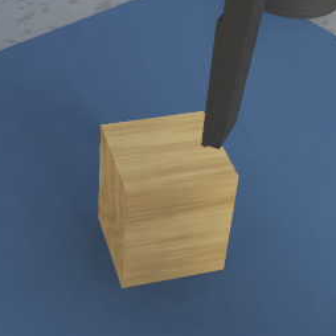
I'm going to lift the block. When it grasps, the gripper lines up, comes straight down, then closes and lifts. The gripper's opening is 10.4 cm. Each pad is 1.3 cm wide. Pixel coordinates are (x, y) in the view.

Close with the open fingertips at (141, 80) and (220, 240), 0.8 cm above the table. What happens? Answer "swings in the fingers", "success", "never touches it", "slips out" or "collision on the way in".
collision on the way in
